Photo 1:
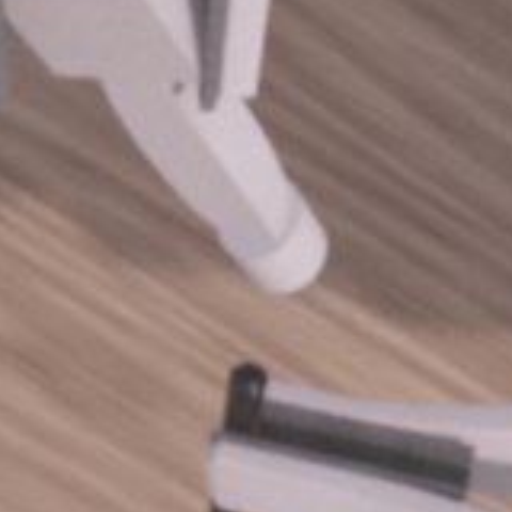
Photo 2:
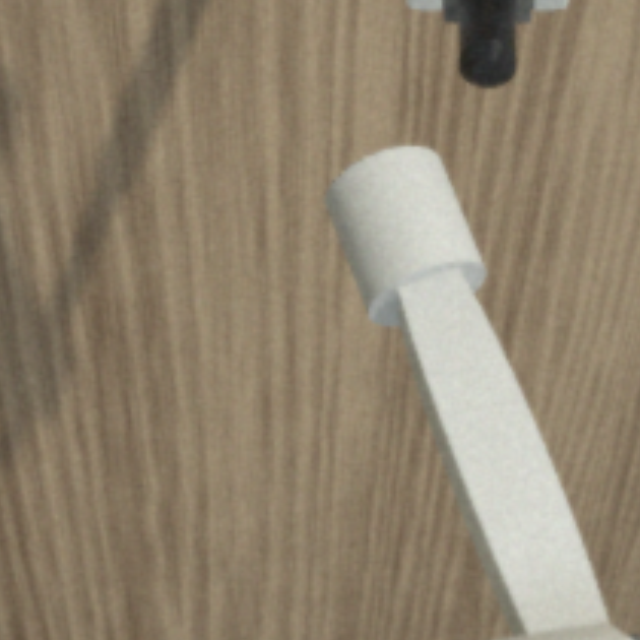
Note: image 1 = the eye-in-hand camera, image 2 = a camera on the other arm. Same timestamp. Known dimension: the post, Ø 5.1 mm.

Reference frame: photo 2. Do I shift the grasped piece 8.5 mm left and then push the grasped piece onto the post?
No. That move goes the wrong way. Tilt the grasped piece's tail end 22 degrees left and 19 degrees closer to the camera, pivoting on its leading end. Shift the grasped piece 8.5 mm right. Then guide it straight on.
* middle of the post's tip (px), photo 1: [249, 373]
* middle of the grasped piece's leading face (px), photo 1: [286, 253]
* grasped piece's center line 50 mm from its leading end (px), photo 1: [112, 18]
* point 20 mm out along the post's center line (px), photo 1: [267, 270]
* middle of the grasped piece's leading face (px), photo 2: [382, 180]
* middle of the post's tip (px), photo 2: [487, 73]
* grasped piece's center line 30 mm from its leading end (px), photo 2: [517, 520]
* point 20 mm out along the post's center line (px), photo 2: [487, 245]
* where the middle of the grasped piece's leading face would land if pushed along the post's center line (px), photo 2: [388, 70]
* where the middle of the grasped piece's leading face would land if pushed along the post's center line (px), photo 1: [273, 322]
